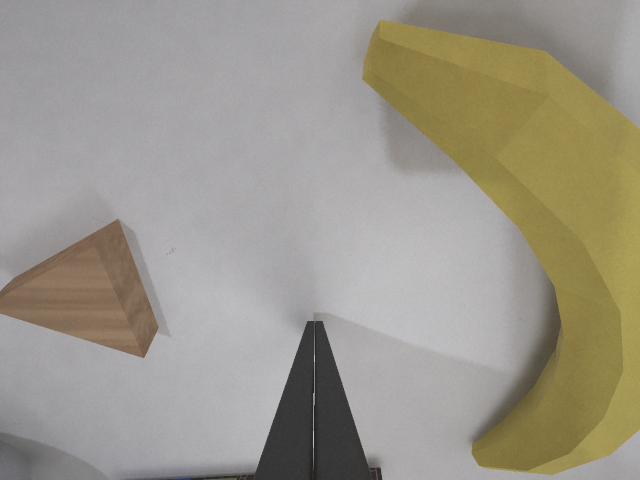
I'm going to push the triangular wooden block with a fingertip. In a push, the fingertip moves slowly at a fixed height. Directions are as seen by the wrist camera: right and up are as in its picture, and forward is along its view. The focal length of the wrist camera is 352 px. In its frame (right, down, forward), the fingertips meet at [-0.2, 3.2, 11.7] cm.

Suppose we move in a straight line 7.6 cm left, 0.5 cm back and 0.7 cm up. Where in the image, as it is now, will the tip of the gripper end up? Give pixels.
[74, 317]

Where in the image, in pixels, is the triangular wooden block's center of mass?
[87, 293]

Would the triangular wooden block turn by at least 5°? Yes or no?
Yes
